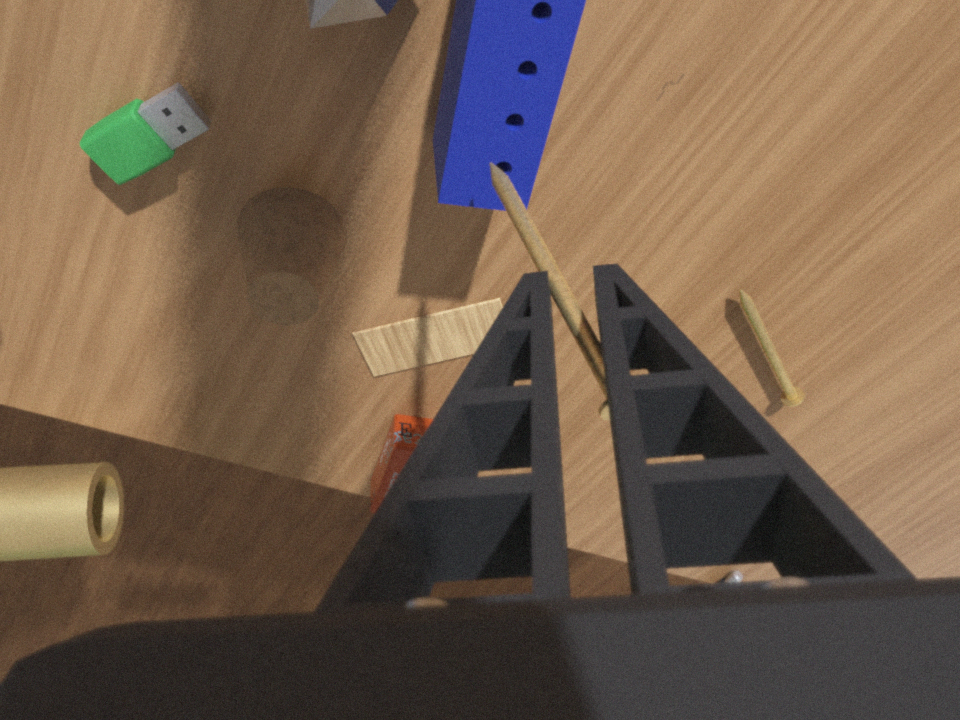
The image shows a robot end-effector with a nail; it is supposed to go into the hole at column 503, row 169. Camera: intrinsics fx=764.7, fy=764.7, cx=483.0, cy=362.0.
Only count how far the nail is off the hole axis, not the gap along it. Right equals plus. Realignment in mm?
3 mm
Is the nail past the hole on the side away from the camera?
No
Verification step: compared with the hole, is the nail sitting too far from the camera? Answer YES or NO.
NO
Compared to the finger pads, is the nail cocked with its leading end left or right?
Left
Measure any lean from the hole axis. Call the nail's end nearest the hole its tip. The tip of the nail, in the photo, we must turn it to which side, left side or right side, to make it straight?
right
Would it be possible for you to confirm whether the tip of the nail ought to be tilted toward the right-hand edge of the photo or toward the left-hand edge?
It ought to be tilted toward the right-hand edge.
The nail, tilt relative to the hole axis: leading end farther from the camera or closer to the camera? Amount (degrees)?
13° closer
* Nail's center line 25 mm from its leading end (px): [533, 242]
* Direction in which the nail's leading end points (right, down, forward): [-0.35, -0.79, 0.51]
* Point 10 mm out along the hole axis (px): [507, 193]
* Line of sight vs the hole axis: 32°
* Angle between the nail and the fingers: 27°
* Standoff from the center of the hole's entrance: 8 mm
